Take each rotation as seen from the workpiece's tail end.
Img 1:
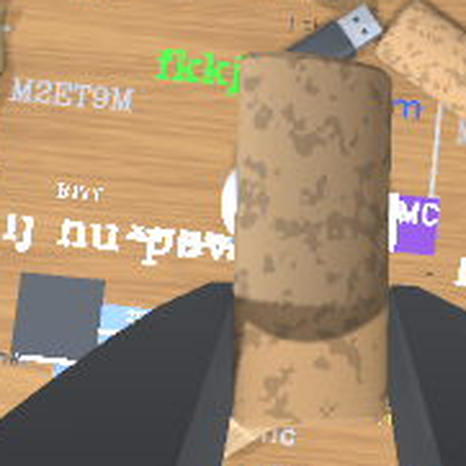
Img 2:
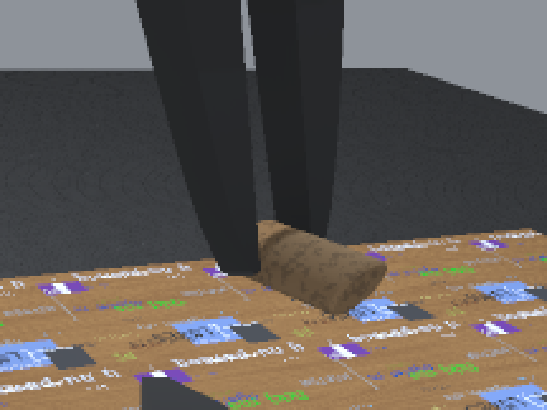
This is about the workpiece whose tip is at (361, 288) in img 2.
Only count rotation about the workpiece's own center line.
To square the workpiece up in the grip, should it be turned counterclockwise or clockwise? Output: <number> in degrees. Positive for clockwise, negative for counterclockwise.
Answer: -28
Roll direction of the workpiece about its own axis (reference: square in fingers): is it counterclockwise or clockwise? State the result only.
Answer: Clockwise
